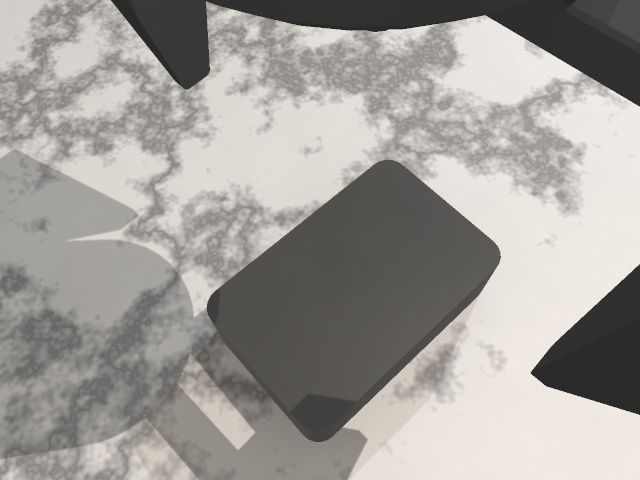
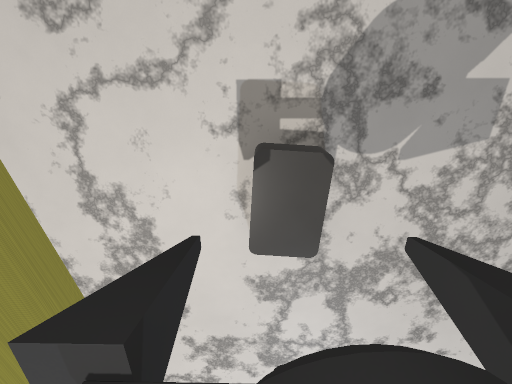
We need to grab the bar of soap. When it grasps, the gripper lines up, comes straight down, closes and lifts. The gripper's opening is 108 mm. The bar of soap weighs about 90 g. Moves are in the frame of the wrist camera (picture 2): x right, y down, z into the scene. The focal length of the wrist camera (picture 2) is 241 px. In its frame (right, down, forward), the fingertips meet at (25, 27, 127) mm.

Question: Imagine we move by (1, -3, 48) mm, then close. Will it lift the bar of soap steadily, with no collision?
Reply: No
